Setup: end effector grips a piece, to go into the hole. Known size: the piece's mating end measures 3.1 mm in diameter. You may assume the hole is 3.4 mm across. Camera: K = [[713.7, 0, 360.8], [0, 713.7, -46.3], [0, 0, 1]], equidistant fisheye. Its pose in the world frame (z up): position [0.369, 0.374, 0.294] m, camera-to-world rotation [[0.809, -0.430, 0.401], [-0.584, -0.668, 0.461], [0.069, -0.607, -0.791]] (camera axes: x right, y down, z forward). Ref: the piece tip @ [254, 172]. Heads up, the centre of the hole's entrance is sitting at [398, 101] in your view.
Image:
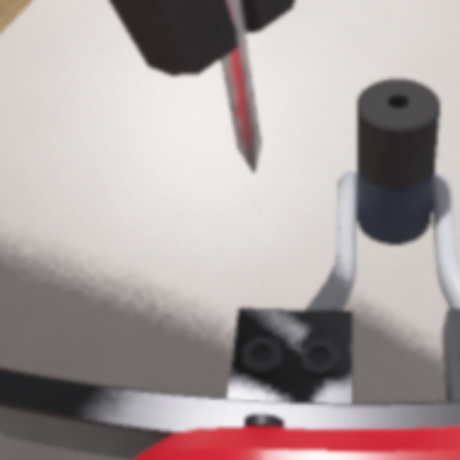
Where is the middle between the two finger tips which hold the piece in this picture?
[234, 41]
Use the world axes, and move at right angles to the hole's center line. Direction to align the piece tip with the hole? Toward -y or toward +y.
+y
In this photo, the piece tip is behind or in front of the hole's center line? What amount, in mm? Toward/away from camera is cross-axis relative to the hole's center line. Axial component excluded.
25 mm in front
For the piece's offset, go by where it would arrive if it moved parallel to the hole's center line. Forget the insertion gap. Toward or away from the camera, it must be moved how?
Away from the camera
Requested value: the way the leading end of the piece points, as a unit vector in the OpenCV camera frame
[0.03, 0.88, 0.48]
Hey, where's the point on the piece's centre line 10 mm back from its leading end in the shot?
[242, 108]
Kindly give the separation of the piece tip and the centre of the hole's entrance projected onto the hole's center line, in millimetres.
9
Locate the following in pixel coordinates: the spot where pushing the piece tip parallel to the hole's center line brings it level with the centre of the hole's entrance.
[261, 225]
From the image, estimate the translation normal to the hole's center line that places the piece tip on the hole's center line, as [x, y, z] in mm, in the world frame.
[28.6, 7.6, -10.1]
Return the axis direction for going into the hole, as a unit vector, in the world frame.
[-0.21, -0.40, -0.89]
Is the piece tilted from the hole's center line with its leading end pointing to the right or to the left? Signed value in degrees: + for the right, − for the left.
2
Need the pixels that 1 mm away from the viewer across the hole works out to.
4.1
